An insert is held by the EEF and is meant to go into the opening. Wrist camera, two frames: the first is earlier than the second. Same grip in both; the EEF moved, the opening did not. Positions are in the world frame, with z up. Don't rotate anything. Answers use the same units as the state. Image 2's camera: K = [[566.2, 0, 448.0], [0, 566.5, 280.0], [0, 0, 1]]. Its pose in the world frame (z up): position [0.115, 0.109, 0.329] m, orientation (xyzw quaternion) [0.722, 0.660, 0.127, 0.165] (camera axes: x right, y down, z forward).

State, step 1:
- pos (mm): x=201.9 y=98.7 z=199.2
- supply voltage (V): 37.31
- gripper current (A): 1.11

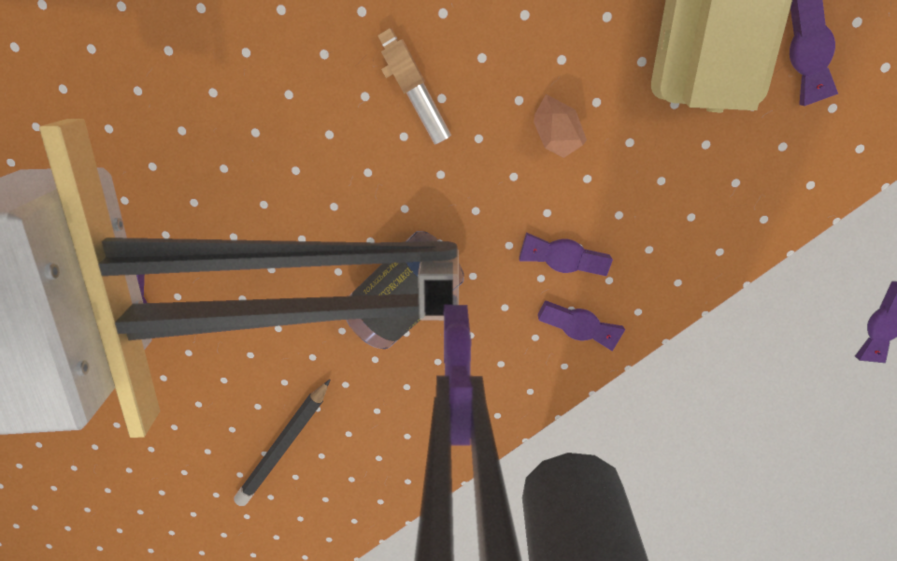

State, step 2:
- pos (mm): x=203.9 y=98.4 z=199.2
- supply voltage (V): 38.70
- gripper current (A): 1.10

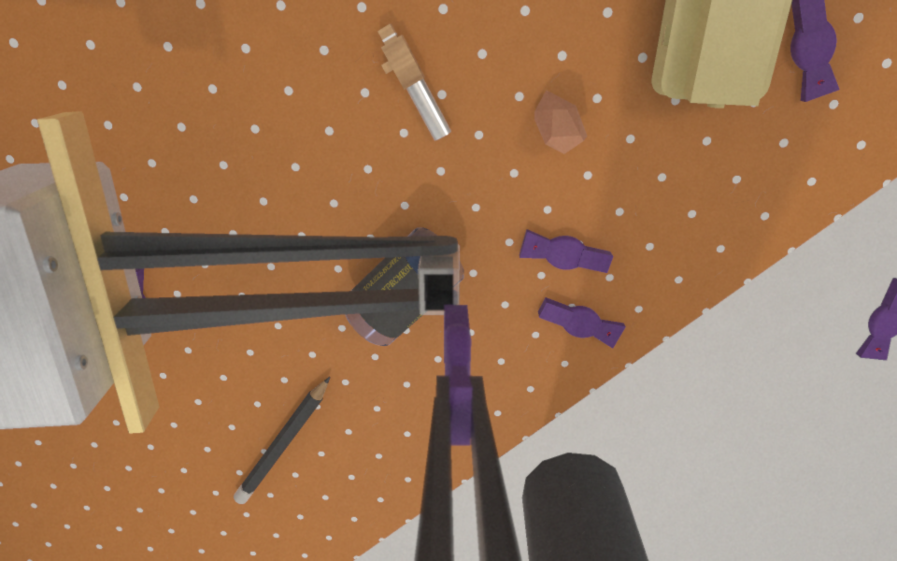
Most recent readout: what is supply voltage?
38.70 V
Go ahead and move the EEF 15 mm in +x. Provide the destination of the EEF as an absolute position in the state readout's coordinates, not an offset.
x=218.9 y=98.4 z=199.2
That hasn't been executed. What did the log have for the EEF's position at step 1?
x=201.9 y=98.7 z=199.2
